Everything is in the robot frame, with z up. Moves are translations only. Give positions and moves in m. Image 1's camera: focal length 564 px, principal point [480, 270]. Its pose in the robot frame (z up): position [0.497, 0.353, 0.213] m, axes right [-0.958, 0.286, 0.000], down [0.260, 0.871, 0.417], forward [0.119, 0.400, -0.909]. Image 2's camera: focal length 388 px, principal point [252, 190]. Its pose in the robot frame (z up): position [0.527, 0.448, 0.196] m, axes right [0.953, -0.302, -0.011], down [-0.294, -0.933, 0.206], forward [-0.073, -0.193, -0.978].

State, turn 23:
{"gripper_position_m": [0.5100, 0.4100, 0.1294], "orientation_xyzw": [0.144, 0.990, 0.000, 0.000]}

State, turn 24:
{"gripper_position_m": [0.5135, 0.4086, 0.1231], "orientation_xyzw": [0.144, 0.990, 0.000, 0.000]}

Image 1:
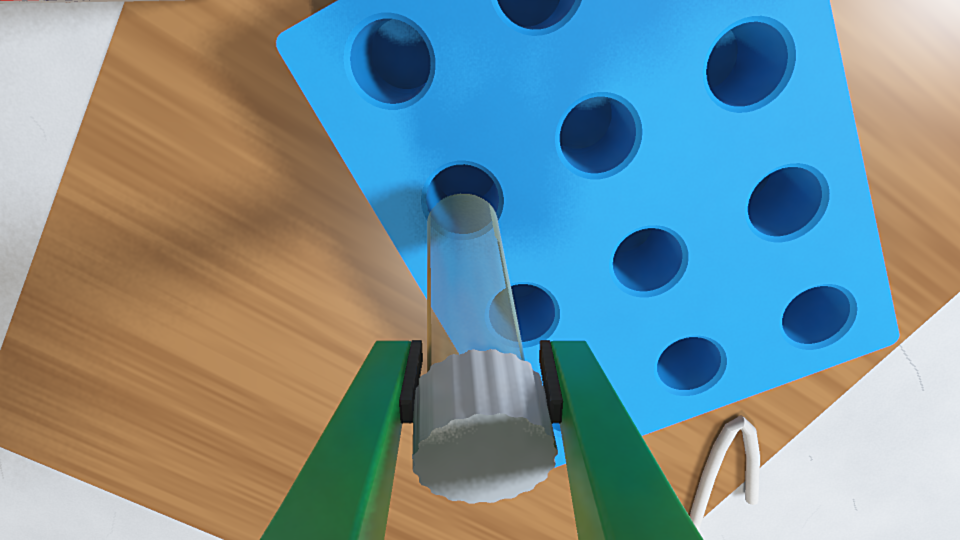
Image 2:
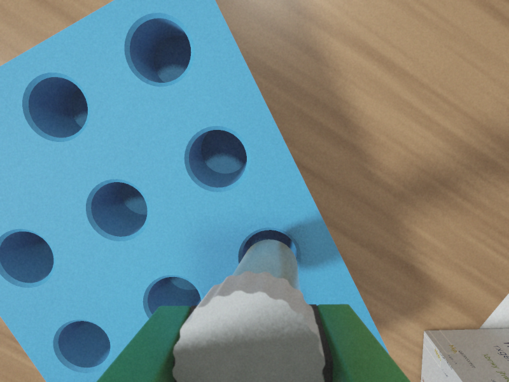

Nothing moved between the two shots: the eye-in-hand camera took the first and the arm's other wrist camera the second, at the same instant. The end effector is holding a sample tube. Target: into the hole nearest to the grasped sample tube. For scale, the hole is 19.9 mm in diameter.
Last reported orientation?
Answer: [0.144, 0.990, 0.000, 0.000]

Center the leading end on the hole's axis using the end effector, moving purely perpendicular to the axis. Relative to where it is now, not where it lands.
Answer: [-0.0003, -0.0018, 0.0000]

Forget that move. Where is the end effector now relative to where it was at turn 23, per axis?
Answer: [0.0035, -0.0014, -0.0063]

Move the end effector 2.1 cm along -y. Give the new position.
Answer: [0.5135, 0.3876, 0.1231]
